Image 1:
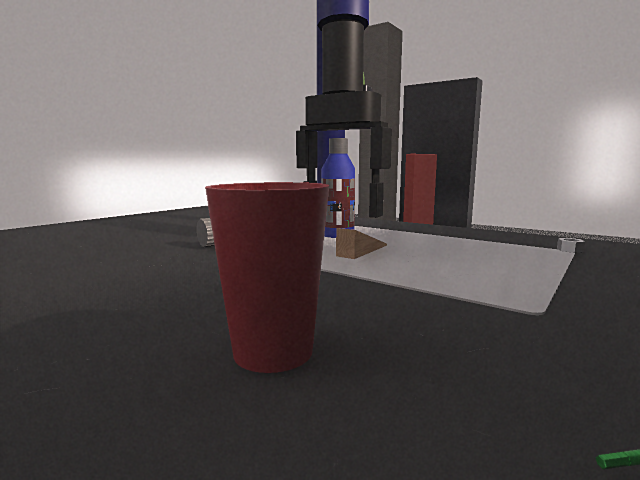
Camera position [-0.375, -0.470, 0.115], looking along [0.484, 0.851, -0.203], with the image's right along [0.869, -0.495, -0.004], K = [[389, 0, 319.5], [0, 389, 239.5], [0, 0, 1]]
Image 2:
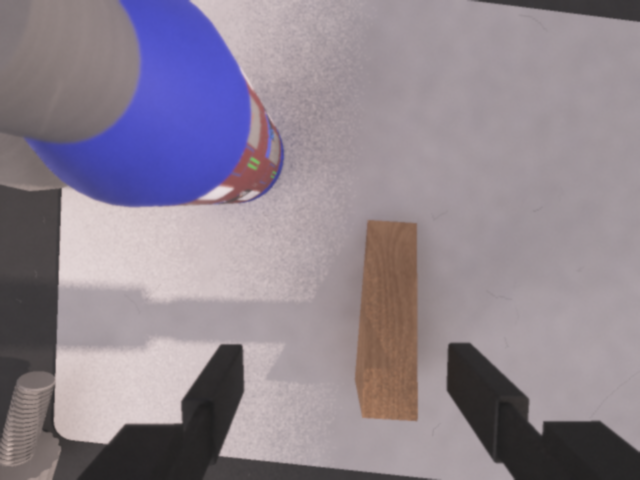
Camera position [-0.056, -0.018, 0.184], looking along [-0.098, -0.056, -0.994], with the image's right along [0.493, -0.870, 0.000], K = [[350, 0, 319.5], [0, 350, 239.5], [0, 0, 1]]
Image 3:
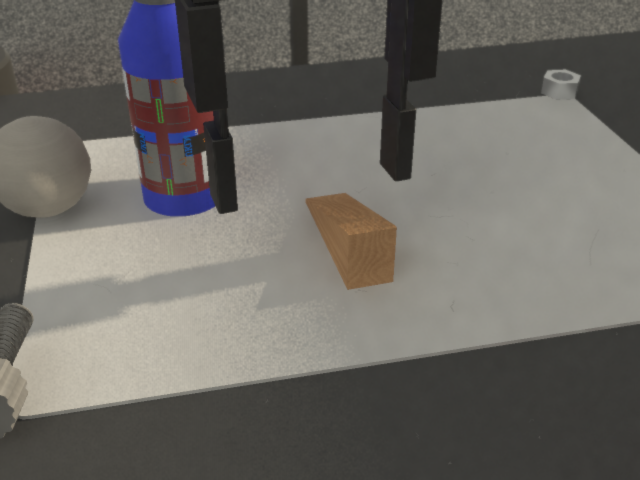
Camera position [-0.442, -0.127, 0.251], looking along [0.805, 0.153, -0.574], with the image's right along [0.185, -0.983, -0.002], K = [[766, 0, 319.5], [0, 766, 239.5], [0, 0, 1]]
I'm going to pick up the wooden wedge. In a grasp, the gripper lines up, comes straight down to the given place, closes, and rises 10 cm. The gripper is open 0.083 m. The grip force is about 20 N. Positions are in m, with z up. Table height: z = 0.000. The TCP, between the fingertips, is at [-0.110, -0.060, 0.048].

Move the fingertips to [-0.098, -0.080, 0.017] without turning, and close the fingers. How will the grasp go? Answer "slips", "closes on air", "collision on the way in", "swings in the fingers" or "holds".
holds

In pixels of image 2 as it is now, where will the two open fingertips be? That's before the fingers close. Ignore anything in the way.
[304, 337] and [471, 336]

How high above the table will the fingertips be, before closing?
0.017 m
